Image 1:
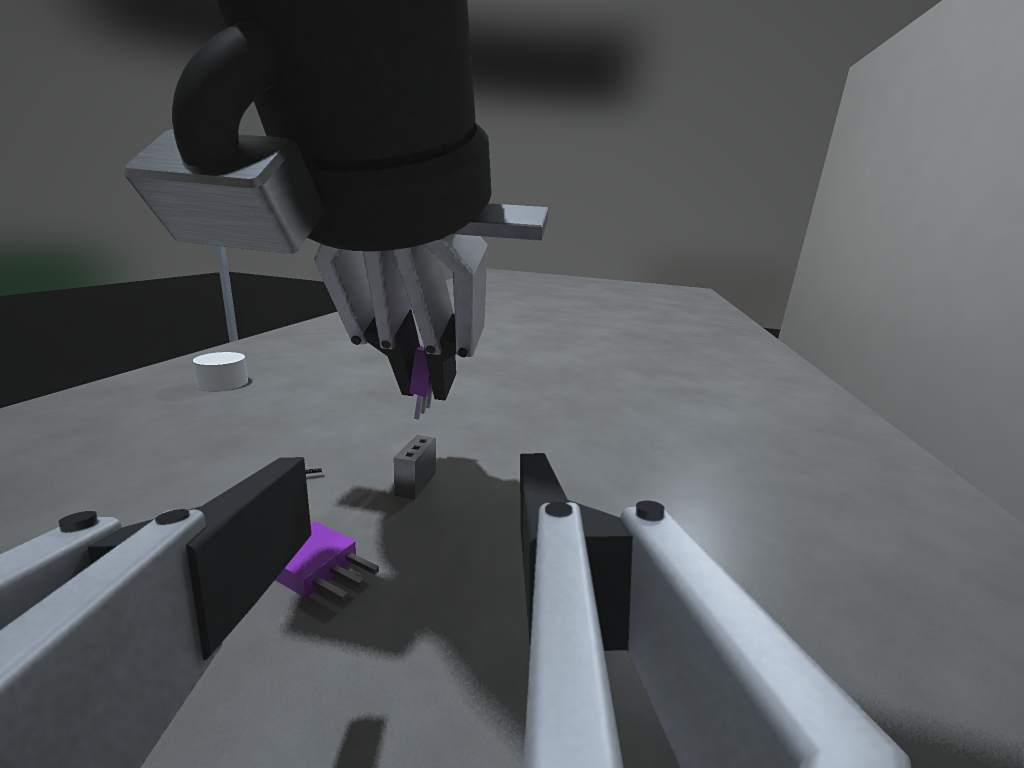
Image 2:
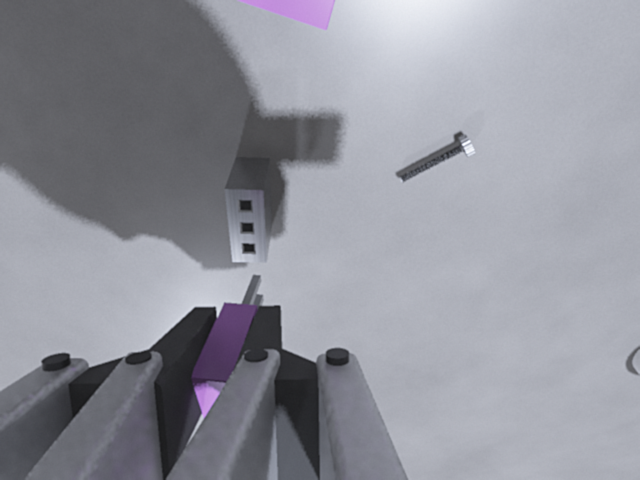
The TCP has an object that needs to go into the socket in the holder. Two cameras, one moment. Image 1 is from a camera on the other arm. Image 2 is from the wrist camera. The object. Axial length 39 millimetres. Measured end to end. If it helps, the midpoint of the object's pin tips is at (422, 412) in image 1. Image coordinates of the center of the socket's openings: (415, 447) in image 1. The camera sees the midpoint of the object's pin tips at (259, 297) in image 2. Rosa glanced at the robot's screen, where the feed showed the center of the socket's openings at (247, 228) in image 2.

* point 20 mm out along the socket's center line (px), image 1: (415, 411)
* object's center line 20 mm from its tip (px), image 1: (427, 379)
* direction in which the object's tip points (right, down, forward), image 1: [-0.20, 0.91, 0.36]
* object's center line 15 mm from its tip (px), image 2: (246, 333)
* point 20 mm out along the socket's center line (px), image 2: (237, 270)
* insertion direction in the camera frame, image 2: [-0.02, -0.60, 0.80]
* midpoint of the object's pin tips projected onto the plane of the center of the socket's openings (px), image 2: (263, 272)
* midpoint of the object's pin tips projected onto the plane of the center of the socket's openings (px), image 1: (422, 431)

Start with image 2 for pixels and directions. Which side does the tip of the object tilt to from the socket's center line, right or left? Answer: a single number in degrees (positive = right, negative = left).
8

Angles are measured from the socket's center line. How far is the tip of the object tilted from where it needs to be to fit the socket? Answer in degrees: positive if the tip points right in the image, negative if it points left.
+8°

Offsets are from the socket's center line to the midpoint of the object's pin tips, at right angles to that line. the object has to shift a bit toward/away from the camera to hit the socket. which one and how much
toward, 17.0 mm

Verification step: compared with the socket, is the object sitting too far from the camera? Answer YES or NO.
YES

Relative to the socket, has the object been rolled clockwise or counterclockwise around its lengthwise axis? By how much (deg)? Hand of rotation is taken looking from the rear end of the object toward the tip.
counterclockwise, 3°

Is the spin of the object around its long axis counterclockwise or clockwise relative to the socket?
counterclockwise

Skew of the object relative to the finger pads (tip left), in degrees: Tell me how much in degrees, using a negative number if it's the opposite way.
-8

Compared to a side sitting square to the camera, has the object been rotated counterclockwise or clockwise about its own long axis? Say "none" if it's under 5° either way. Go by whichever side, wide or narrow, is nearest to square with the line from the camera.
counterclockwise

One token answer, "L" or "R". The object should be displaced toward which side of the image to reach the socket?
L

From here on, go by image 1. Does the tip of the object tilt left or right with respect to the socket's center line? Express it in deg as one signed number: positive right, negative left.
-8

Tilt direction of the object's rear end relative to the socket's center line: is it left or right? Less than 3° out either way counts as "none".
right
